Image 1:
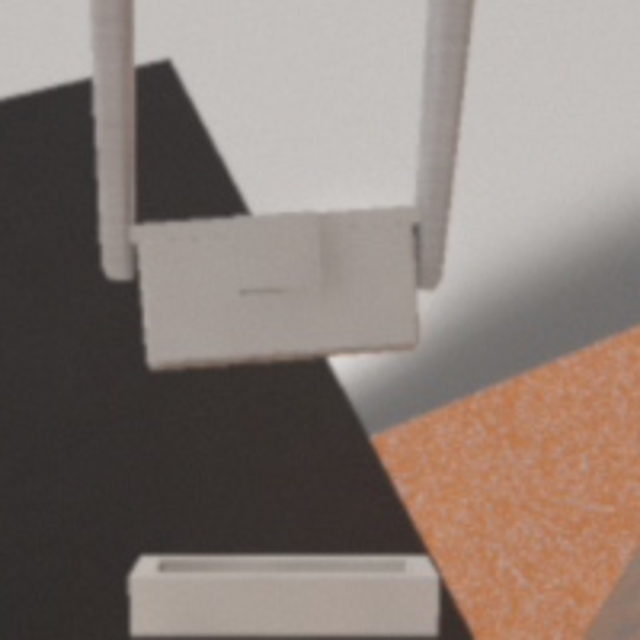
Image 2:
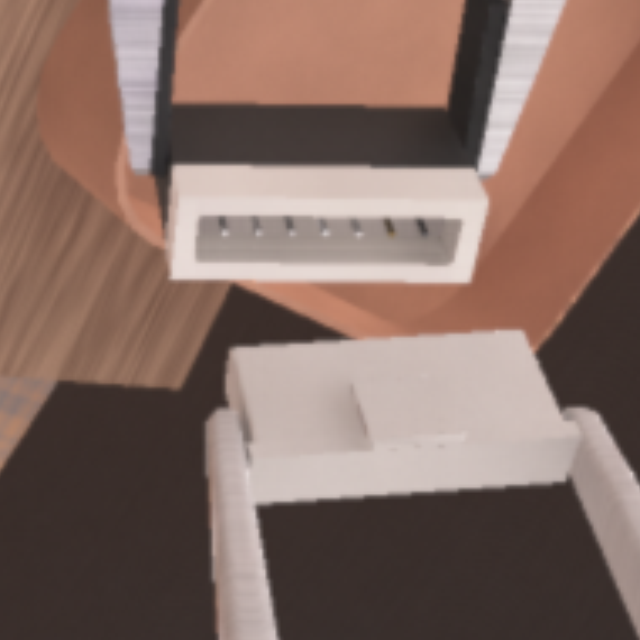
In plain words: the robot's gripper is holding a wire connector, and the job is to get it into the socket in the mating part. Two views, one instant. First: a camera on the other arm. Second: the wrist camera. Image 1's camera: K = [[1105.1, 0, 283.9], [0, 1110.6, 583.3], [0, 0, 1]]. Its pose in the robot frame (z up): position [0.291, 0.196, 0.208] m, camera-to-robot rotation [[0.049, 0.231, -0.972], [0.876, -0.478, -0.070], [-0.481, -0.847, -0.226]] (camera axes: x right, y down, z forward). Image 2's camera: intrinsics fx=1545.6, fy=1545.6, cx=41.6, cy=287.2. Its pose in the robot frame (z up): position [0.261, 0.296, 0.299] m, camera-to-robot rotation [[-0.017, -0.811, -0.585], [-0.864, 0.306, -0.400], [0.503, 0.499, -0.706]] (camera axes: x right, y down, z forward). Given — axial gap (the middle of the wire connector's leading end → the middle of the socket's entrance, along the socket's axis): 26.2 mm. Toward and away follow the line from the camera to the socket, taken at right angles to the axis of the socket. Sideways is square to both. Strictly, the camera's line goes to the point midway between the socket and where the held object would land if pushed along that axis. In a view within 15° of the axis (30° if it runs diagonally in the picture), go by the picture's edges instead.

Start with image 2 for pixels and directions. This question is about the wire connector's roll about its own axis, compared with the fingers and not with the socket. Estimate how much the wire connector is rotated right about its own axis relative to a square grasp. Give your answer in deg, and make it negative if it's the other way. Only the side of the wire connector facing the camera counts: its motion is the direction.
1.3
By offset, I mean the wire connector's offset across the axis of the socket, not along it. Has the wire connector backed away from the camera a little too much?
No
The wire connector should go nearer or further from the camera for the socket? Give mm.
Further, 2.0 mm.
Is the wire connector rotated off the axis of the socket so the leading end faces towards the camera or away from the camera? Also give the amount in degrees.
8.6 degrees towards
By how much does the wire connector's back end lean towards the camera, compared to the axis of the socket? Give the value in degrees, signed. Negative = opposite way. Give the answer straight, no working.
-8.6
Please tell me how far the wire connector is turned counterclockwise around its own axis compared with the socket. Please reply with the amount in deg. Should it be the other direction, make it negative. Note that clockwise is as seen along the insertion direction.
1.9
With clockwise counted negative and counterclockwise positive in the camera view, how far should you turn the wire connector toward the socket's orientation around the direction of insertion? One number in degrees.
-1.9°
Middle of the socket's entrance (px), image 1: (284, 565)
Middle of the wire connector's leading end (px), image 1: (283, 357)
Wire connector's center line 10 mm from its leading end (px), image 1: (277, 272)
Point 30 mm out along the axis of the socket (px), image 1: (284, 324)
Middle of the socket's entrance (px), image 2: (327, 240)
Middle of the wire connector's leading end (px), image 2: (372, 358)
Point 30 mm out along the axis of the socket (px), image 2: (376, 395)
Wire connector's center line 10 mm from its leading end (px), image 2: (396, 426)
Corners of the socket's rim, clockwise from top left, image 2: (198, 214), (463, 218), (453, 265), (193, 262)
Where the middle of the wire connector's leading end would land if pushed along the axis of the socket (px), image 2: (330, 226)
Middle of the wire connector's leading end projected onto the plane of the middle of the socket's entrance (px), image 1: (283, 569)
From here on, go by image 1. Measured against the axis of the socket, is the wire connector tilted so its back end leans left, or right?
Left
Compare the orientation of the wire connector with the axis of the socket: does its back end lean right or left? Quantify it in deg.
4.3 degrees left
